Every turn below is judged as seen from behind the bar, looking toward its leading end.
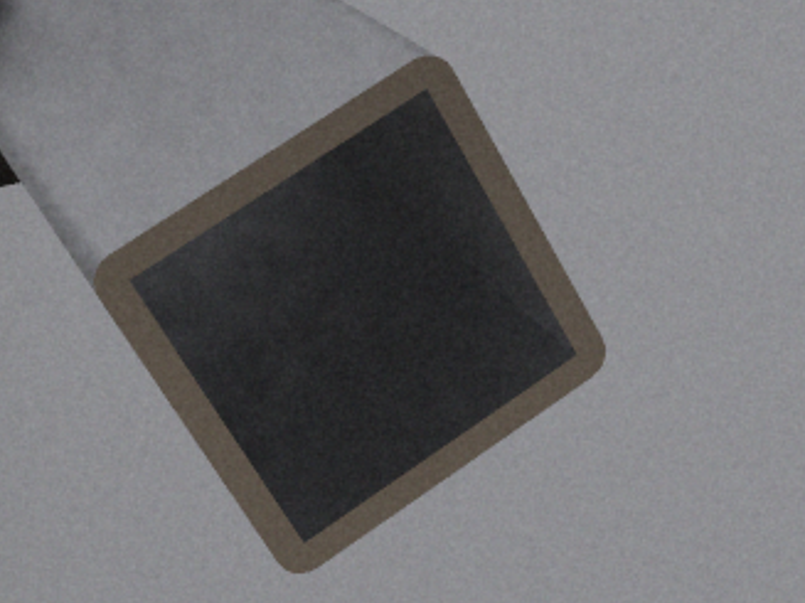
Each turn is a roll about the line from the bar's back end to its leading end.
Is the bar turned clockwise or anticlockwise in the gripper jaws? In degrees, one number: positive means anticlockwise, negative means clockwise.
24.9
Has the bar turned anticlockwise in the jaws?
Yes
